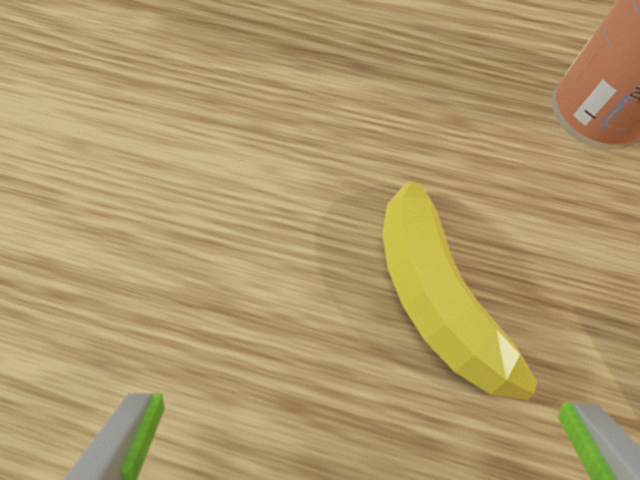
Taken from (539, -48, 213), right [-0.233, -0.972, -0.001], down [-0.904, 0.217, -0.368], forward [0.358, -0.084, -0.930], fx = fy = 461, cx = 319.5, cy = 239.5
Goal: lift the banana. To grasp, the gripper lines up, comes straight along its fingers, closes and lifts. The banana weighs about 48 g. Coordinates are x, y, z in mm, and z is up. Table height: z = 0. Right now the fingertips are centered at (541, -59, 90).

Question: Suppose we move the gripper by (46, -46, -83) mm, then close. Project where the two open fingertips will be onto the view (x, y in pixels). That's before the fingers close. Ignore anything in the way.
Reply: (309, 280) and (524, 285)

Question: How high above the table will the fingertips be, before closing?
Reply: 7 mm

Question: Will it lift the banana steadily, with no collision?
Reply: Yes.

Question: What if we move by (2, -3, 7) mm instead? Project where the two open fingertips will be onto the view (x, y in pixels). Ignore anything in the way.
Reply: (166, 385) and (582, 395)
